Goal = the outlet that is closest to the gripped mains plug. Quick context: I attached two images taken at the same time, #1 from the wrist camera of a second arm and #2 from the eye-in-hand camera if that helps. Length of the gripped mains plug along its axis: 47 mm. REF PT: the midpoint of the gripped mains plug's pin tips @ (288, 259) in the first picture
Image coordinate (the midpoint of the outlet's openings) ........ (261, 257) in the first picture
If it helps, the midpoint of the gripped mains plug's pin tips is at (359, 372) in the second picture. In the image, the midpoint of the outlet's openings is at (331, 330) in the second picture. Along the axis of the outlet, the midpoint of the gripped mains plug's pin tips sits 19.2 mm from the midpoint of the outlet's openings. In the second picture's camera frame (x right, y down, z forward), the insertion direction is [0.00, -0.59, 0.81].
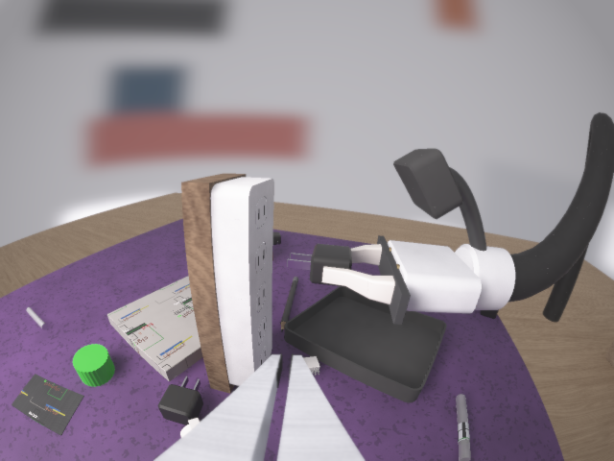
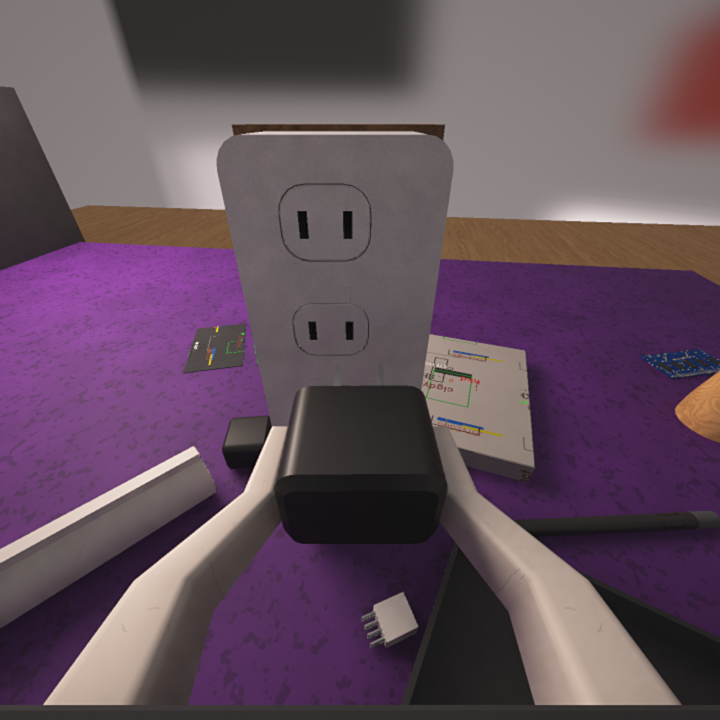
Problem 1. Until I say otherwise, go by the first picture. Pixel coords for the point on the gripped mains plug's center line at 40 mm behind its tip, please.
(340, 265)

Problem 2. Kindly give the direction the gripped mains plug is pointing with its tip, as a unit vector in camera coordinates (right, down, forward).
[-0.99, -0.09, 0.12]

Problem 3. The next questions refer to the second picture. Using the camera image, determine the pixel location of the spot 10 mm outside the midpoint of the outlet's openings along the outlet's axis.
(329, 346)

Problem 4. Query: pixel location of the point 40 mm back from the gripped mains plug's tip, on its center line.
(360, 486)

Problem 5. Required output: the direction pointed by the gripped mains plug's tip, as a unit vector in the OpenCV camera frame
[0.00, -0.59, 0.81]

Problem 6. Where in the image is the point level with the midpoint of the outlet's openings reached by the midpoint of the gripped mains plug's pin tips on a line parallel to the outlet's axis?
(359, 339)

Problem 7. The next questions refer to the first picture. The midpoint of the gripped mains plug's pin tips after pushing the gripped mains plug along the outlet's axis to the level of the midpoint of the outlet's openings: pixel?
(264, 257)

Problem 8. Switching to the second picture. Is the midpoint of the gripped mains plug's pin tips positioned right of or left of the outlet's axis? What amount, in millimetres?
Right, 10 mm

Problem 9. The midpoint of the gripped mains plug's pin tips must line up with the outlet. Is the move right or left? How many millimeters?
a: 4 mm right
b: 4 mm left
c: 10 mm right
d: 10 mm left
d

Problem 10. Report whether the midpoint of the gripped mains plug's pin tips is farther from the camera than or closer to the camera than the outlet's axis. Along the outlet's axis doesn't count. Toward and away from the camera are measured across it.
Farther

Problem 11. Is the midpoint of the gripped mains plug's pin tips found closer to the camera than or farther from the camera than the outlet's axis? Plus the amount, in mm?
Farther, 3 mm

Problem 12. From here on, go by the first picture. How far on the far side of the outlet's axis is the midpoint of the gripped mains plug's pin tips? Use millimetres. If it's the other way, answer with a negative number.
10

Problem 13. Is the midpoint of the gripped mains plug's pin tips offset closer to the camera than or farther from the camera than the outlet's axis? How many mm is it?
Farther, 10 mm
